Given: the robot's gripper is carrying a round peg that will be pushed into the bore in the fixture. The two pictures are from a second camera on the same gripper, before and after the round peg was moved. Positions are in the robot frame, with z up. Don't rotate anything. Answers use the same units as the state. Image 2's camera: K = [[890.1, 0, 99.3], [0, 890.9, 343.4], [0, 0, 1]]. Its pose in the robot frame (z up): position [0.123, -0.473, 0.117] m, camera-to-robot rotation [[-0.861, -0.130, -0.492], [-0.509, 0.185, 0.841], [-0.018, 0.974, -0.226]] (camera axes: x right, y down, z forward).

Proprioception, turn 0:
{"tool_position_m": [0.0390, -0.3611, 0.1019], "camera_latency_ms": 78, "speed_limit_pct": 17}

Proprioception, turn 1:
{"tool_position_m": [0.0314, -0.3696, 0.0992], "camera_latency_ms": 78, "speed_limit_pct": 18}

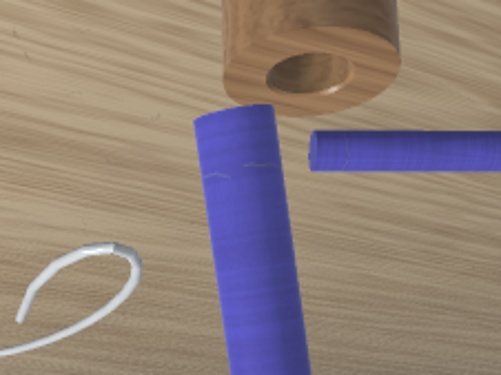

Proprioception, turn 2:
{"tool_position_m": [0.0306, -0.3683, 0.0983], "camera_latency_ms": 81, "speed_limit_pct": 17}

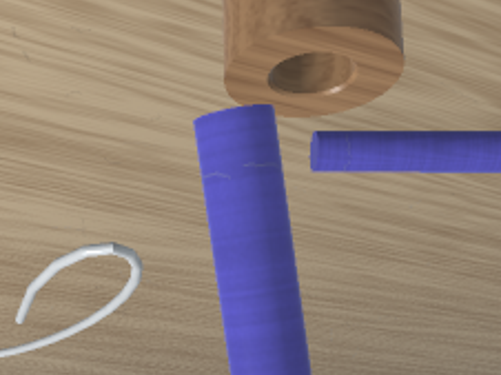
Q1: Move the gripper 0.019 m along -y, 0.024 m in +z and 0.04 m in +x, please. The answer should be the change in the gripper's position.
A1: [0.0400, -0.0190, 0.0240]
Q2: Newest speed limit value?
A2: 17%
